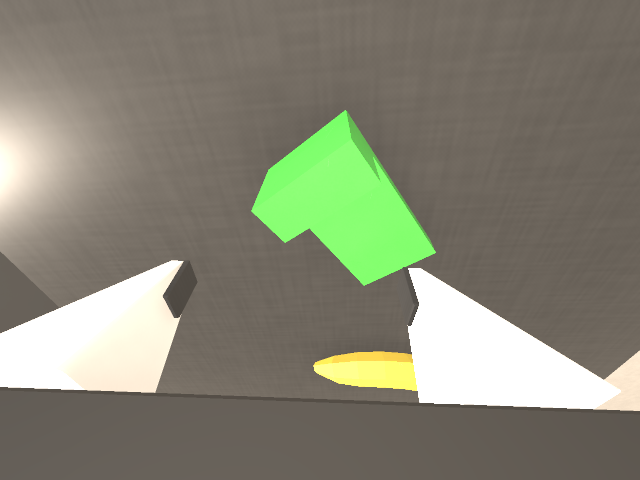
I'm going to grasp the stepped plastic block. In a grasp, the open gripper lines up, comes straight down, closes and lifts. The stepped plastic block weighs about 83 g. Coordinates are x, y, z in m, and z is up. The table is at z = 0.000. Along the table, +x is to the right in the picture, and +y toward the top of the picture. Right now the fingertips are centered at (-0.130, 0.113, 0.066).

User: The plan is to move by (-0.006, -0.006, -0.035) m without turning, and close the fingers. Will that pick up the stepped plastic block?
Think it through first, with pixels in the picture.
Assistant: Open fingertips: (213, 228) and (370, 233)
Their height above the table: 0.031 m
Way in: clear.
The fingers overlap it by 0.010 m from their tips.
They meet a corner or a slope.
That's too steep for friction to hold.
Answer: No
